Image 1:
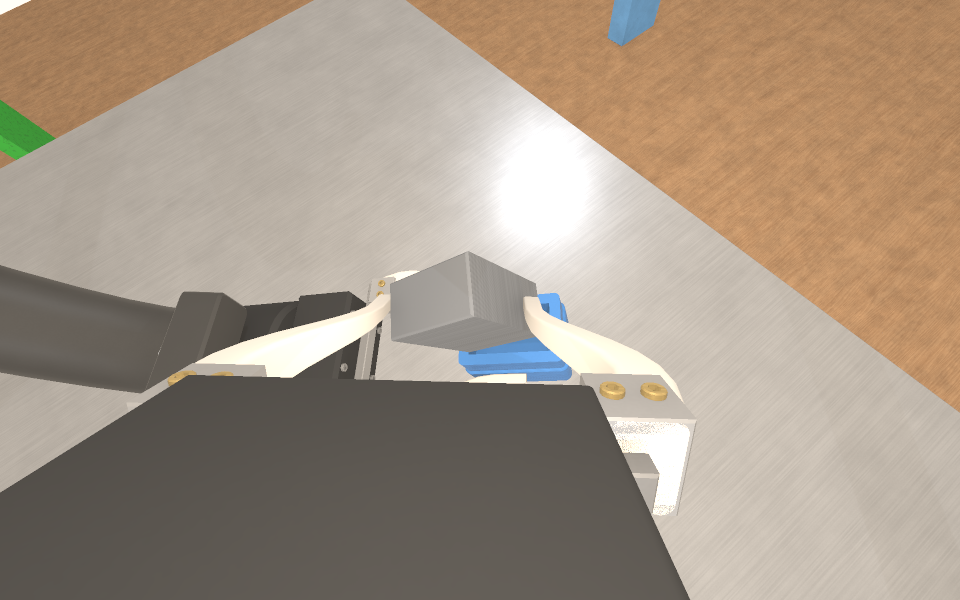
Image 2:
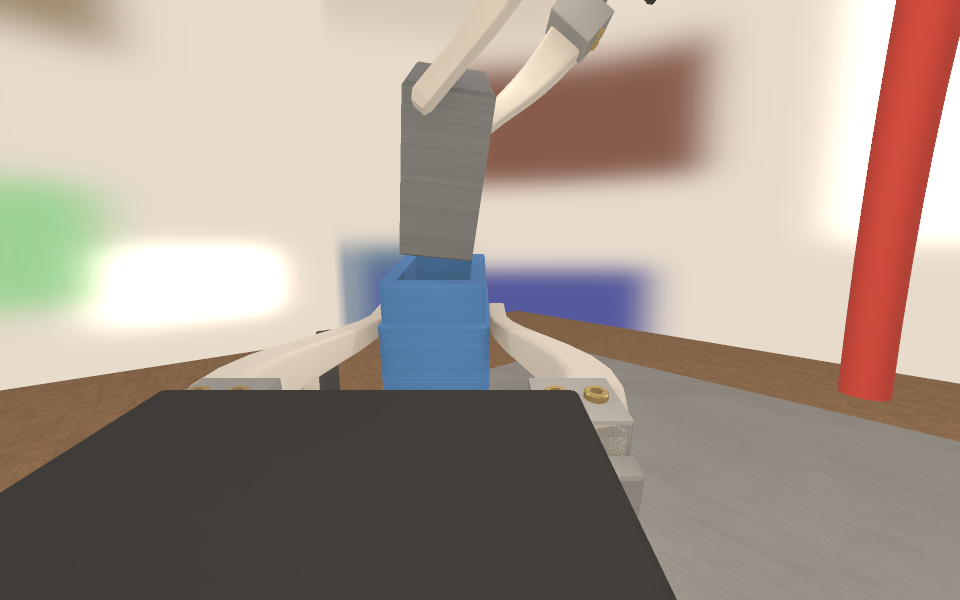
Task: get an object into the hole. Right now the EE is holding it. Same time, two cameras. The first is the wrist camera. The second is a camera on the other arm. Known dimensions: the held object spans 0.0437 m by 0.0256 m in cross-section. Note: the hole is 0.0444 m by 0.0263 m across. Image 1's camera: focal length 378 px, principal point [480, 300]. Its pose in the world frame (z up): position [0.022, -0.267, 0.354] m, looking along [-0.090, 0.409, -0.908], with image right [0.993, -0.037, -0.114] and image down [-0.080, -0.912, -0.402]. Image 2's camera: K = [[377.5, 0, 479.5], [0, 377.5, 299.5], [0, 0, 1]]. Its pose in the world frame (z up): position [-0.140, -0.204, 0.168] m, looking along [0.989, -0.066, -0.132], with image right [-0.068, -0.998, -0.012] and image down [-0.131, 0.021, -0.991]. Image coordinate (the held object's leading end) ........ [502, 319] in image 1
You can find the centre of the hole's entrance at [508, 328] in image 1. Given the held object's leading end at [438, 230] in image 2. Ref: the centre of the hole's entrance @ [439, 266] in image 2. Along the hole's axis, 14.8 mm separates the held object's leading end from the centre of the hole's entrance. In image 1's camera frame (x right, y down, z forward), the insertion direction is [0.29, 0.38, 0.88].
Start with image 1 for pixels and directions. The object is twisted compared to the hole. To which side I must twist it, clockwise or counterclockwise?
Clockwise
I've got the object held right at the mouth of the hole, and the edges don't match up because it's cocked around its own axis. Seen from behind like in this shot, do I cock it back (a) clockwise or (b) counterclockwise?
a
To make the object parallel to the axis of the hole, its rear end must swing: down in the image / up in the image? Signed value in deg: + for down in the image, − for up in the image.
-7
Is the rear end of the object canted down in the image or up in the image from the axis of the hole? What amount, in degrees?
Down, 7°
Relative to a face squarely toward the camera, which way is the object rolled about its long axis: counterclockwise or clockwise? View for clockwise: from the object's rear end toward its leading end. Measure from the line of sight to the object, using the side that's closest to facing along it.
Counterclockwise
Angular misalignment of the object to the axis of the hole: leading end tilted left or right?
Right
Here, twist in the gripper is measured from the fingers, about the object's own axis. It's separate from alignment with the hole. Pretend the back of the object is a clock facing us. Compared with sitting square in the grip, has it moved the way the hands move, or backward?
It has moved backward, 8°.
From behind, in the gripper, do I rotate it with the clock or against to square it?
with
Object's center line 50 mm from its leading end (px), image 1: [433, 300]
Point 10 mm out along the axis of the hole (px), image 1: [504, 322]
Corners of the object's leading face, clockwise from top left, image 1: [467, 307], [535, 286], [542, 333], [471, 350]
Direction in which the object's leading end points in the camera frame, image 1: [0.60, 0.20, 0.78]
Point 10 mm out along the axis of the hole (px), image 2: [438, 242]
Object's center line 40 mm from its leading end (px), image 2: [447, 124]
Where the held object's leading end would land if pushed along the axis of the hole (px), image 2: [439, 266]
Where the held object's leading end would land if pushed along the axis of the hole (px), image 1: [508, 328]
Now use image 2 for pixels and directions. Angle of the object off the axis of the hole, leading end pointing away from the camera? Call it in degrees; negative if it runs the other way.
21
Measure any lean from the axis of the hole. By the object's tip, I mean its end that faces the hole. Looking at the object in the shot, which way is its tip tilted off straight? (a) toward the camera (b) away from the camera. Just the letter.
b
